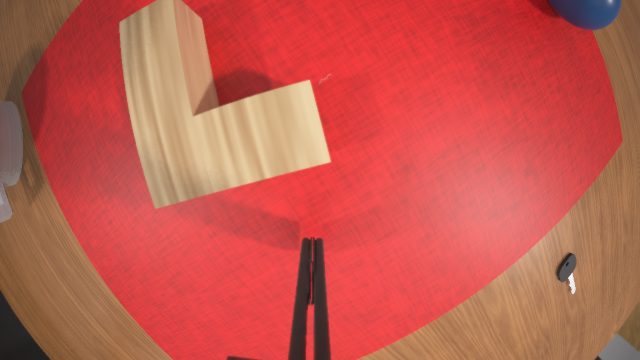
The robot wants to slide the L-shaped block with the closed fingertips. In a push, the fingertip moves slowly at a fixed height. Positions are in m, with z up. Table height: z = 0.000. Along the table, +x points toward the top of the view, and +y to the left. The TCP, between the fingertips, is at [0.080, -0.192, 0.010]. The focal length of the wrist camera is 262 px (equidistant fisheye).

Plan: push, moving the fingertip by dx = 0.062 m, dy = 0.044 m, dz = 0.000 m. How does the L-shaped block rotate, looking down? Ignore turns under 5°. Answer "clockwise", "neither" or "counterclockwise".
neither

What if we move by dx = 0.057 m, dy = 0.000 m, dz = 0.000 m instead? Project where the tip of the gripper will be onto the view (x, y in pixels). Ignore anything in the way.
[311, 119]

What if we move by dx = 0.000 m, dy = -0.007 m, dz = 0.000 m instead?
[329, 252]
